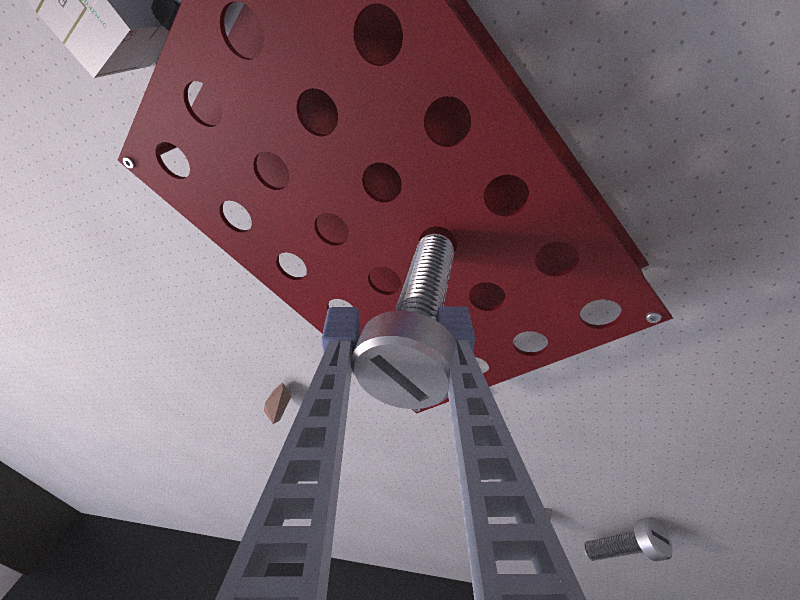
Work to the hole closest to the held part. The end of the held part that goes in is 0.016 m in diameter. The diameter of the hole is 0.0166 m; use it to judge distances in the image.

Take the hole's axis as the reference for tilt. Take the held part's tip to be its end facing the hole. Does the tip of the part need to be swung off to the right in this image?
Yes.
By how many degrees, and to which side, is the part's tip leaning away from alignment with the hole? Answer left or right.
2 degrees, left
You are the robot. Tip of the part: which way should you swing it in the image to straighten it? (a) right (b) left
a
